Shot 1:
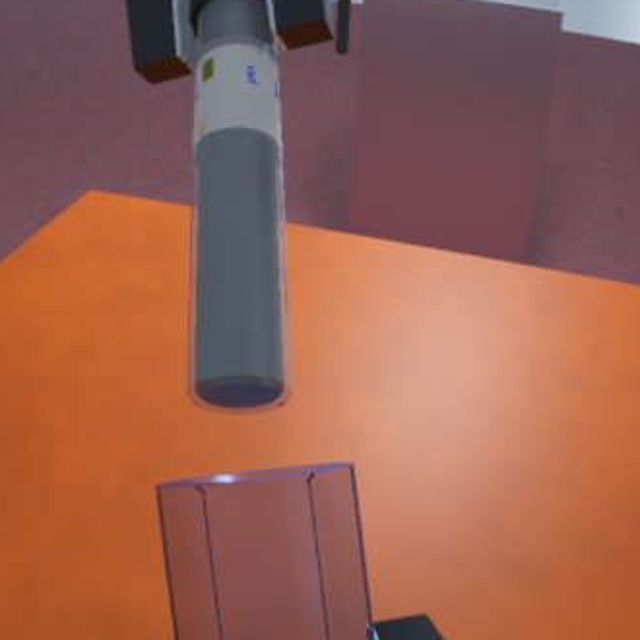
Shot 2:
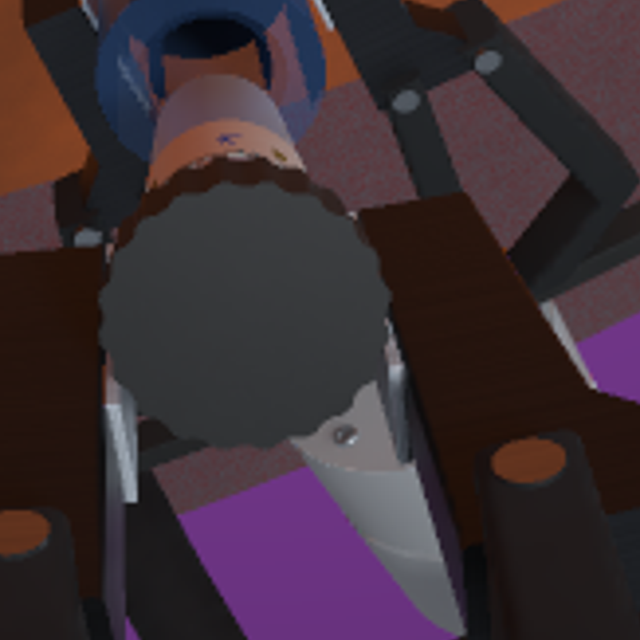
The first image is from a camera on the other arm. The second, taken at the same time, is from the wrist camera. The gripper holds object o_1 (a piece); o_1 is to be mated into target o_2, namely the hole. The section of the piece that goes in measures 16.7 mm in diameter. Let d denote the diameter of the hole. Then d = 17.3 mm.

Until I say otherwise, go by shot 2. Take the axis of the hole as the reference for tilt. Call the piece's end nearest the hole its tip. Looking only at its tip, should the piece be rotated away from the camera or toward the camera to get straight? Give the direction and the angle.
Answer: Toward the camera, 18°
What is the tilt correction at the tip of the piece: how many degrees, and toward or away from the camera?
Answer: 18° toward the camera
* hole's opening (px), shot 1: (254,475)
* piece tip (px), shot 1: (239,399)
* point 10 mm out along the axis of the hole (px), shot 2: (216,107)
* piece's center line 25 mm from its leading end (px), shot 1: (238,261)
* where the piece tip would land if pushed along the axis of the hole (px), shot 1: (248,476)
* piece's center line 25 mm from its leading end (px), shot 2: (223,164)
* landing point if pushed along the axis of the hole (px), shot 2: (213,97)
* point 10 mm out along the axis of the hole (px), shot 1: (247,413)
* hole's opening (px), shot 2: (211,78)
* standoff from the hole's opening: 12 mm
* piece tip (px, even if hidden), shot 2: (219,134)
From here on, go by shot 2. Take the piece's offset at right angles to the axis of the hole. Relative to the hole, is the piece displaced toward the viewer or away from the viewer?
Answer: Away from the viewer
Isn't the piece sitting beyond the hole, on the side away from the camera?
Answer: Yes
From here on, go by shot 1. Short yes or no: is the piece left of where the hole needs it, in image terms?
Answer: Yes
